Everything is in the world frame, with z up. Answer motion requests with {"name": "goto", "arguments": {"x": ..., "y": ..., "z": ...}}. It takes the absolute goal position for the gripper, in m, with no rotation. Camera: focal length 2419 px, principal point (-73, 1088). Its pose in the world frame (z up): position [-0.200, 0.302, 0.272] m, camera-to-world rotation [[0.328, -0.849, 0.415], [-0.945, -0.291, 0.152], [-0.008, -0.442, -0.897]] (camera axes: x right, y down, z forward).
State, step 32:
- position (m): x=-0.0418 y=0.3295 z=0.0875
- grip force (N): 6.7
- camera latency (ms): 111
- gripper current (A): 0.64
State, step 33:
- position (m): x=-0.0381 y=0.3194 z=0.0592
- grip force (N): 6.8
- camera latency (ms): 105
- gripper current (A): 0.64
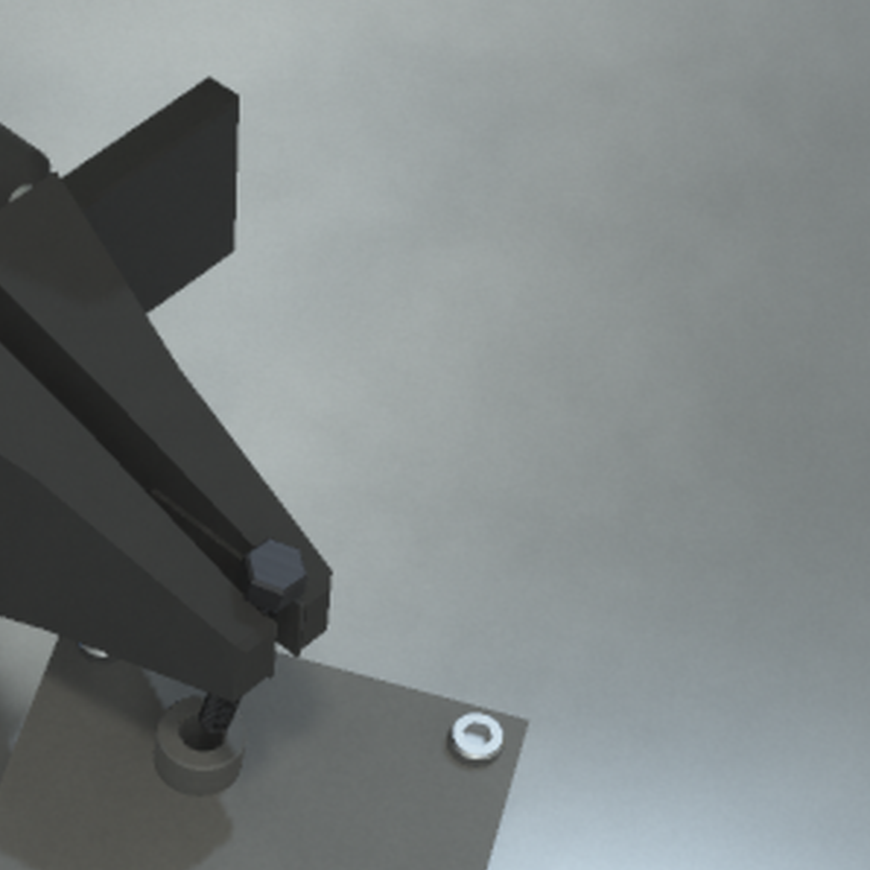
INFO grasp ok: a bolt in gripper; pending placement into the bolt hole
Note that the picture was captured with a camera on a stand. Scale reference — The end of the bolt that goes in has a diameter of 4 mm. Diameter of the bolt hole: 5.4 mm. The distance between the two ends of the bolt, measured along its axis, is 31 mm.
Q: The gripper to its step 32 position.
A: {"name": "goto", "arguments": {"x": -0.0418, "y": 0.3295, "z": 0.0875}}
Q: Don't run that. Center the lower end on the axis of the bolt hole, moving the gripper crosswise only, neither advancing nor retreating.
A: {"name": "goto", "arguments": {"x": -0.0377, "y": 0.3207, "z": 0.0592}}
